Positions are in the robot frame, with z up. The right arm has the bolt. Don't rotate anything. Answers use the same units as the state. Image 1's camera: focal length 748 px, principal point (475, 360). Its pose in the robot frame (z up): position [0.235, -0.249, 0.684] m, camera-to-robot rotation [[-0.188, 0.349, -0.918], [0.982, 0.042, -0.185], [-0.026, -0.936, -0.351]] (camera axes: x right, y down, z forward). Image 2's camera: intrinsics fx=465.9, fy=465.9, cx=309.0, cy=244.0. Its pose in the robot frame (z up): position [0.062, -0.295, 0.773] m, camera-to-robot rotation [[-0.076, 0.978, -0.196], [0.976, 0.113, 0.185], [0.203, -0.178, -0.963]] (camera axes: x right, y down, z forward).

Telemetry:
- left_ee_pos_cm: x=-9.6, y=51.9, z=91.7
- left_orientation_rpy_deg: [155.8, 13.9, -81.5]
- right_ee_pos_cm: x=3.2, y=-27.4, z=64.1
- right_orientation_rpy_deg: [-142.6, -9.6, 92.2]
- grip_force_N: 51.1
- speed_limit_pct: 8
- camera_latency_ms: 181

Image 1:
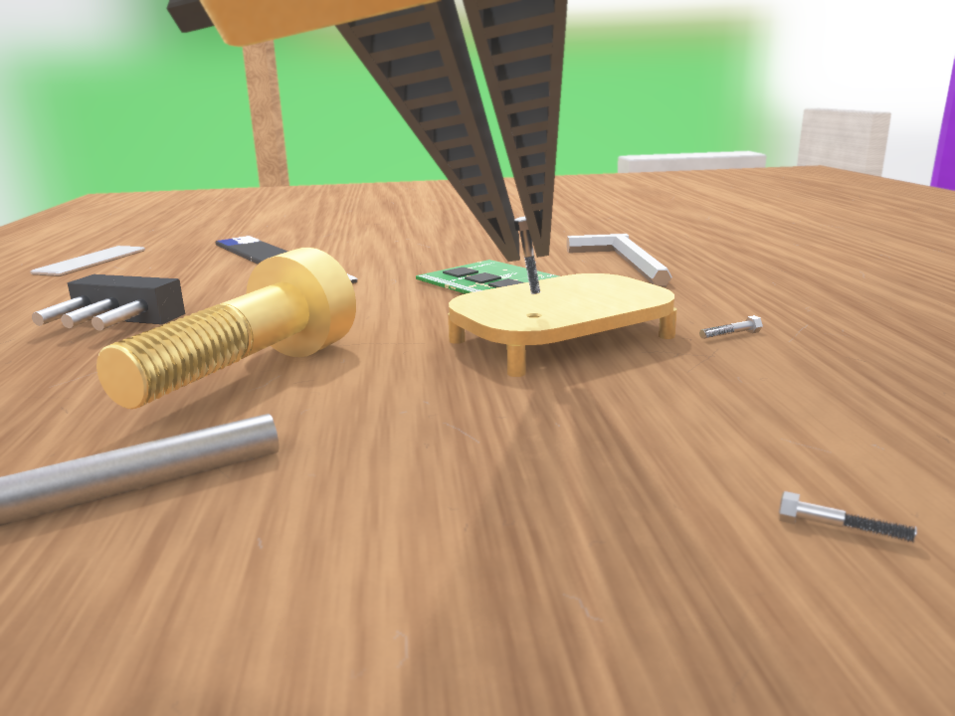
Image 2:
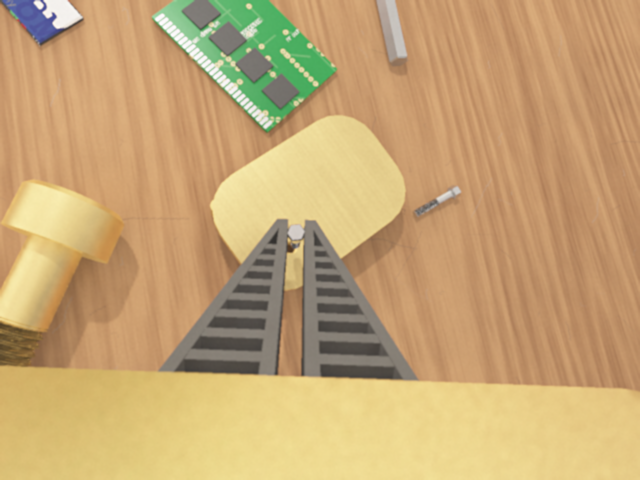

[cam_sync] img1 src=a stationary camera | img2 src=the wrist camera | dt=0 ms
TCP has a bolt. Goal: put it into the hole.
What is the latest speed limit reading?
8%
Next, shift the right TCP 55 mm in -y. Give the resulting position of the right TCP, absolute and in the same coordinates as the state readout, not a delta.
x=3.2, y=-32.9, z=64.1
